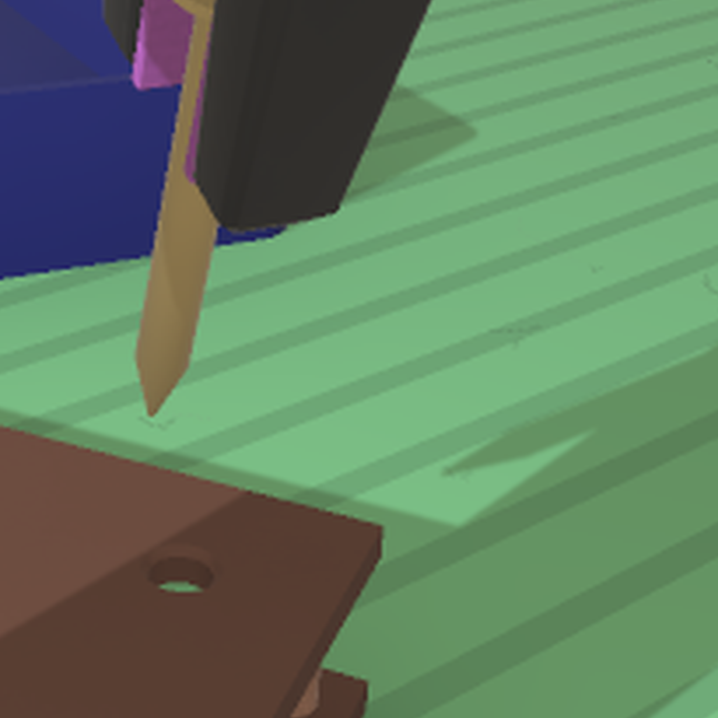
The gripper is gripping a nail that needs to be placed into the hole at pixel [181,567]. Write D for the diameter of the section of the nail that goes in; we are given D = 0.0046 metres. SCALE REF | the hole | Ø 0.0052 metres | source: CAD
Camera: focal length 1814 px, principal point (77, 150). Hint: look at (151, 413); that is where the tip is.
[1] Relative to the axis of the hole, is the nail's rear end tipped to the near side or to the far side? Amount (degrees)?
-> Near side, 19°
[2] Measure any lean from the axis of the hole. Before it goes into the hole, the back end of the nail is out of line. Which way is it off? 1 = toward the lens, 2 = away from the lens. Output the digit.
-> 1
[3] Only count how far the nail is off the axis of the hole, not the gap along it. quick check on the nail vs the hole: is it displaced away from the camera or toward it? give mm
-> away from the camera, 12.5 mm
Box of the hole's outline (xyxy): [149, 549, 213, 586]
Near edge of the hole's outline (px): (180, 586)
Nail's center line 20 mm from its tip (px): (184, 245)
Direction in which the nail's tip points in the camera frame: [-0.10, 0.76, 0.65]
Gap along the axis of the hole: 6.9 mm
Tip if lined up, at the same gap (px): (185, 493)
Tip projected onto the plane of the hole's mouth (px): (148, 483)
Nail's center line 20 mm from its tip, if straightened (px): (160, 198)
